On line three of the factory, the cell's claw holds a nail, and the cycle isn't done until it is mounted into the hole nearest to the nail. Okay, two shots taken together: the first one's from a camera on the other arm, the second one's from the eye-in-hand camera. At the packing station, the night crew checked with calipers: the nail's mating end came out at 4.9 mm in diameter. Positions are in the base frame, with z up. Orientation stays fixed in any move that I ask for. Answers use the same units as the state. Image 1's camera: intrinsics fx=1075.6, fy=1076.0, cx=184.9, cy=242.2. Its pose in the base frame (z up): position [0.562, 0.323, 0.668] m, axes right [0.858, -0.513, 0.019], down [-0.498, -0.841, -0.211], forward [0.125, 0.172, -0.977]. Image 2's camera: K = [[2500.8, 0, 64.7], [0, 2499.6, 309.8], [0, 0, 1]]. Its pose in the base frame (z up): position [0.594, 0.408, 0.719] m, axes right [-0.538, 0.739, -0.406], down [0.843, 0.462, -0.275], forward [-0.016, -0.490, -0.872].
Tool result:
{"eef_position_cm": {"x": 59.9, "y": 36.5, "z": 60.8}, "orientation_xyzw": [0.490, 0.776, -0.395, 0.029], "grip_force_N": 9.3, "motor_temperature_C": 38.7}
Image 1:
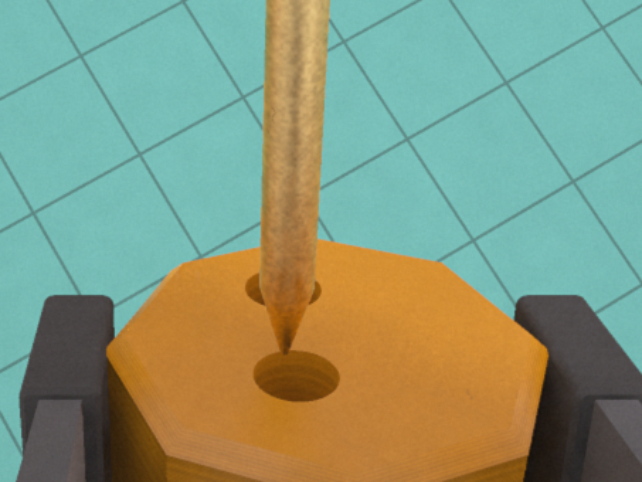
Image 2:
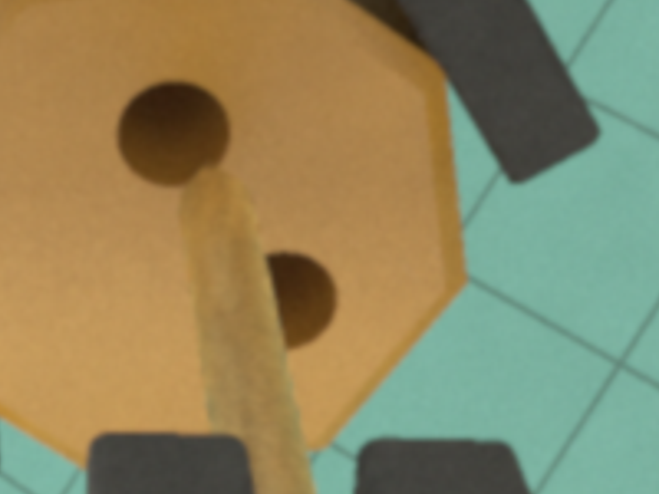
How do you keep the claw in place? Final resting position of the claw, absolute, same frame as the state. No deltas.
{"x": 59.9, "y": 36.5, "z": 60.8}
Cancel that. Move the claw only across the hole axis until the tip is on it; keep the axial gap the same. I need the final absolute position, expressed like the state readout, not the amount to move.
{"x": 59.9, "y": 36.3, "z": 61.0}
